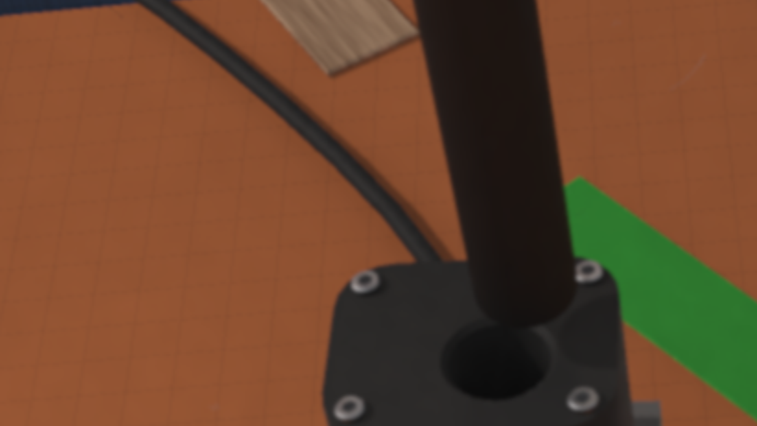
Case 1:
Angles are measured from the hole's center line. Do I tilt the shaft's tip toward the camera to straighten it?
Yes.

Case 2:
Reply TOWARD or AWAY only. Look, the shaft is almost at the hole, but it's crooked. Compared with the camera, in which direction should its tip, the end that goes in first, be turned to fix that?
TOWARD

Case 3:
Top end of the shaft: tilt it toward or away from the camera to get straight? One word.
away

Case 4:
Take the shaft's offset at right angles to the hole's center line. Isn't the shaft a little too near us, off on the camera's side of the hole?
No

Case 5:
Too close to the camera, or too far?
Too far.

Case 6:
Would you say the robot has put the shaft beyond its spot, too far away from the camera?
Yes

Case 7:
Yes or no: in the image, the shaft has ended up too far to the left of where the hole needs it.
No

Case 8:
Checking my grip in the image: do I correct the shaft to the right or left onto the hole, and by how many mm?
Left, 6.5 mm

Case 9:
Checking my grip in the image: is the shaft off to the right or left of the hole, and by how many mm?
Right, 6.5 mm
